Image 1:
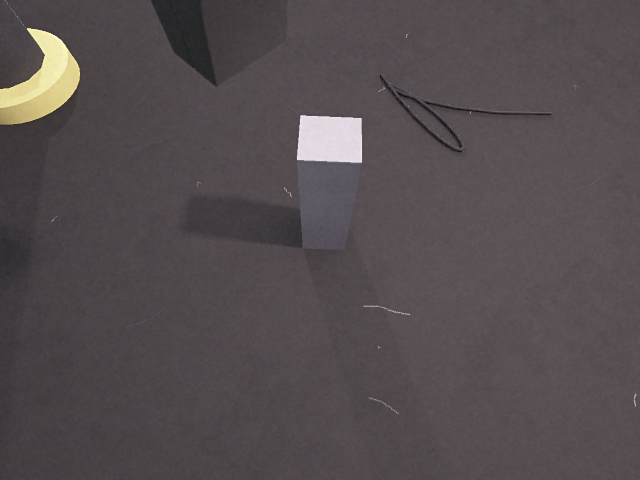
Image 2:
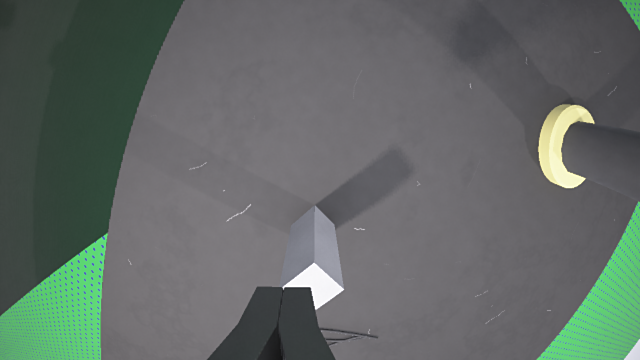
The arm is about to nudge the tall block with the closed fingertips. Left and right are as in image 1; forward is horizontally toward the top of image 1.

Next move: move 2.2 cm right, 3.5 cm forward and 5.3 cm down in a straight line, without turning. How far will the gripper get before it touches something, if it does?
All the way
